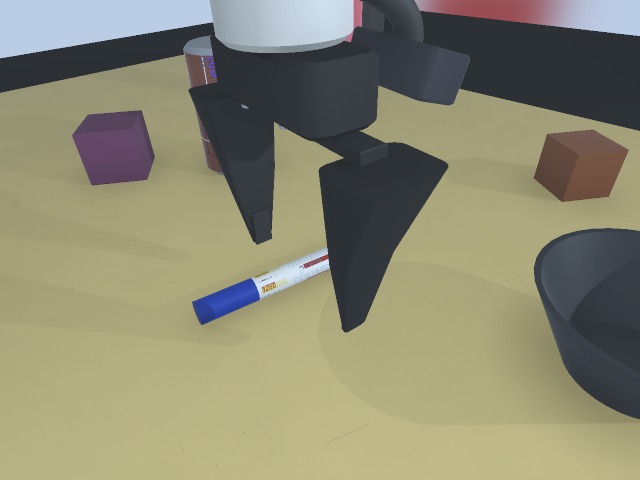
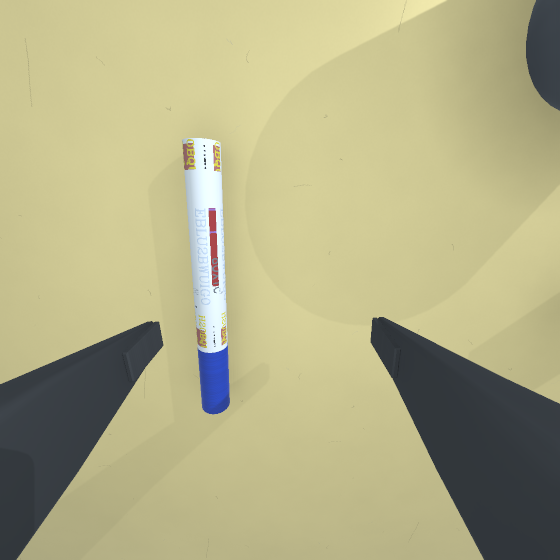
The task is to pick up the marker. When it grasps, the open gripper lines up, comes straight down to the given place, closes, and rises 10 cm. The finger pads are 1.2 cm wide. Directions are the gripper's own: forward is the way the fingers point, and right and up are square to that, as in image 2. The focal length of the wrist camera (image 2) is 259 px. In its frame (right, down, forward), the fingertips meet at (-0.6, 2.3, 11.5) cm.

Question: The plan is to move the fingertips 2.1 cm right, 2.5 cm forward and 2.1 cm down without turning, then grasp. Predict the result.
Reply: A finger hits the marker on the way in.

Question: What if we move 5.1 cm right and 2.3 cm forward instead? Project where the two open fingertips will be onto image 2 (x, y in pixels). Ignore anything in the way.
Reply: (277, 309) and (456, 306)

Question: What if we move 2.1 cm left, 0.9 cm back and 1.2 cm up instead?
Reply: (96, 318) and (327, 314)
